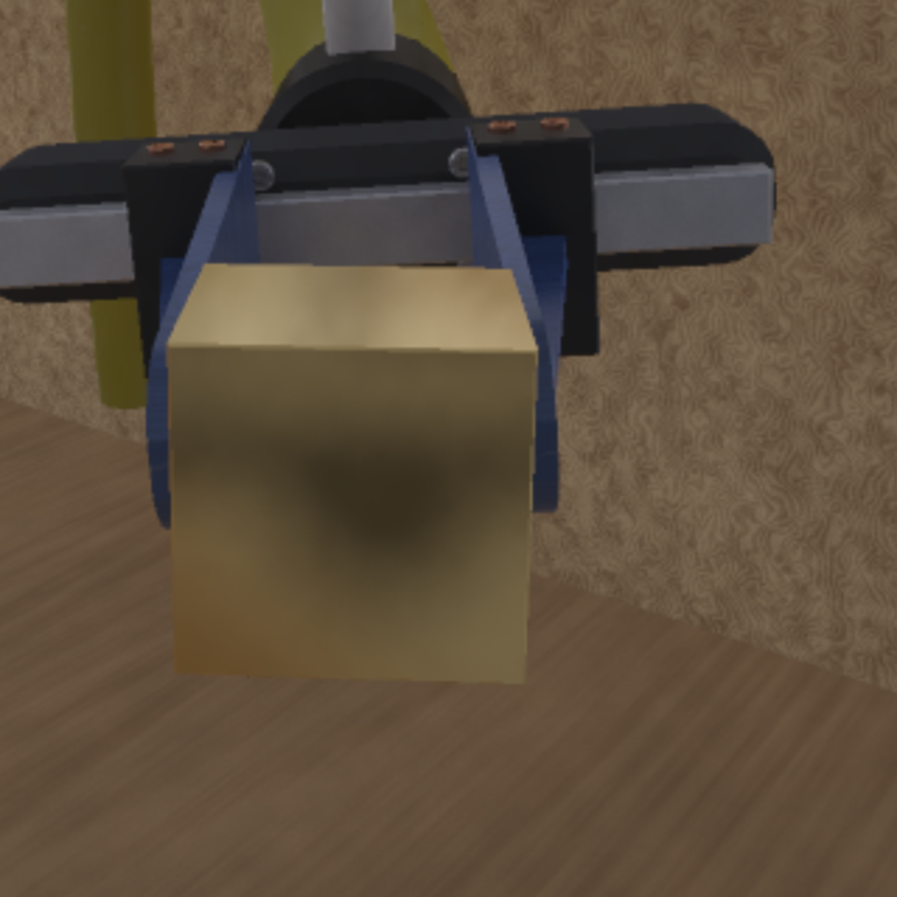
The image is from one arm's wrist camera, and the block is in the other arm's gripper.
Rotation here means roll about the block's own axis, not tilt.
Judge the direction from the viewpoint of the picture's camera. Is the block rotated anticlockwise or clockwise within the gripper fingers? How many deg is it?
4 degrees clockwise
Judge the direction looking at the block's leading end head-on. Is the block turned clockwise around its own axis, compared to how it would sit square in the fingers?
Yes
